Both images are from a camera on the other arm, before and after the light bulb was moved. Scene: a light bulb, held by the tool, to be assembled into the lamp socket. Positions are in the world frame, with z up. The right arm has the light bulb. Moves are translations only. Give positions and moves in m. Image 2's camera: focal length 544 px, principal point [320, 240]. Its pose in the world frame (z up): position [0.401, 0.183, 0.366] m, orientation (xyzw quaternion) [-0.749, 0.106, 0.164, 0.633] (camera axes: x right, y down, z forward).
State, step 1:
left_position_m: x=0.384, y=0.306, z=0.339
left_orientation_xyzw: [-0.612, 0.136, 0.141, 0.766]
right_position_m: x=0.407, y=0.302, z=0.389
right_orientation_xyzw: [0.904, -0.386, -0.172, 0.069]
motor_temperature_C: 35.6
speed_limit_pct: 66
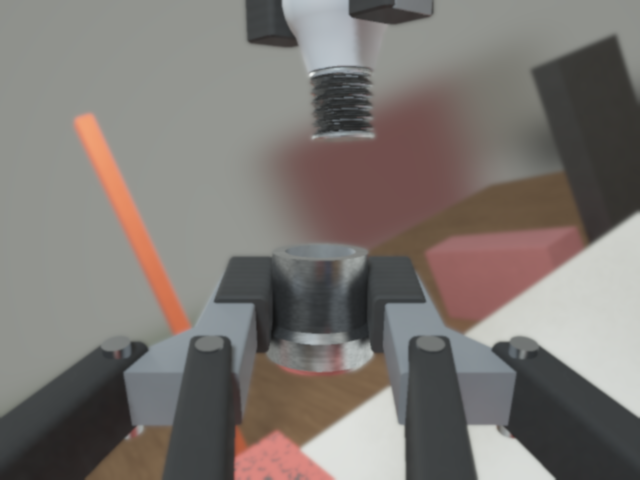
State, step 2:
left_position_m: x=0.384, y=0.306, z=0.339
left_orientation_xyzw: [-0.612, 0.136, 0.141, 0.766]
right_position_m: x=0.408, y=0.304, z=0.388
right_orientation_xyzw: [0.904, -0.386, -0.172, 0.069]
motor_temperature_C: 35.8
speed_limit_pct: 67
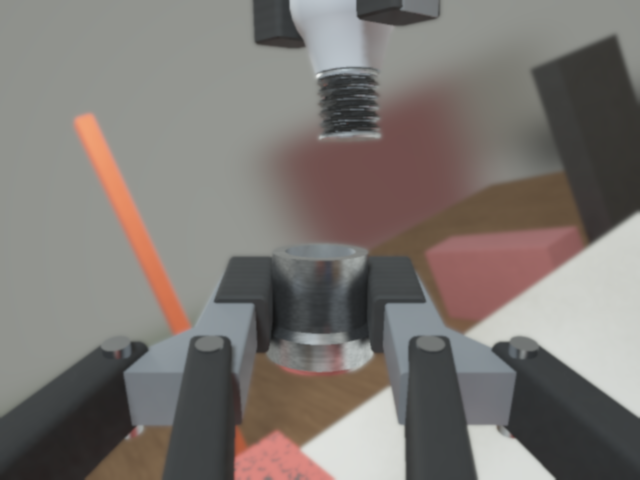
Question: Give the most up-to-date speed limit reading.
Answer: 67%
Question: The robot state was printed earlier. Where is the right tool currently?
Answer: x=0.408, y=0.304, z=0.388
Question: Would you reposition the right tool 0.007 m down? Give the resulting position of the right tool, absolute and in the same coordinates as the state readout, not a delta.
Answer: x=0.408, y=0.304, z=0.381
